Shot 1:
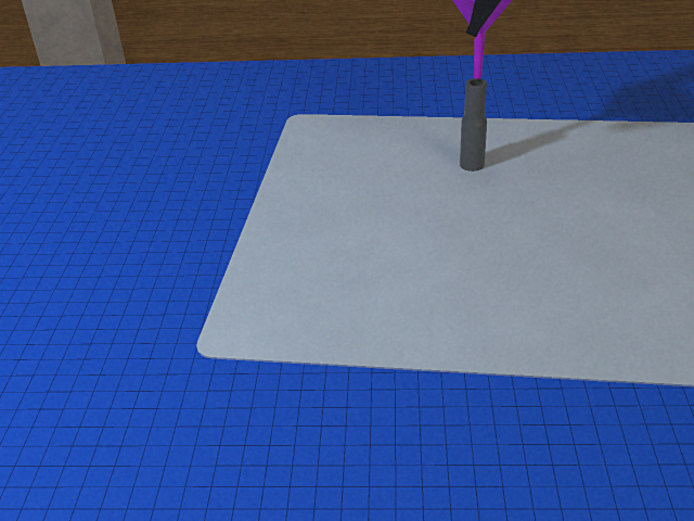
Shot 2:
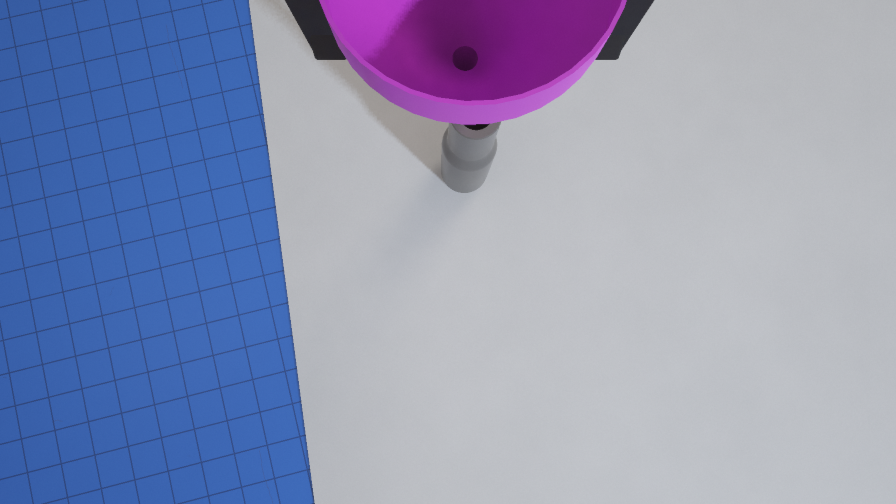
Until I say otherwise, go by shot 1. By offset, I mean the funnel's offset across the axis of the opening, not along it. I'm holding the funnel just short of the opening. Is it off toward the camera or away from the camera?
It's off away from the camera.
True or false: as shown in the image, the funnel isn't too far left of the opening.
True
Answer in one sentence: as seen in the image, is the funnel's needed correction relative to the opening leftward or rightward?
Its needed correction is leftward.
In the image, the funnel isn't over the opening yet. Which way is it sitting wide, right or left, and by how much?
Right, 0.8 mm
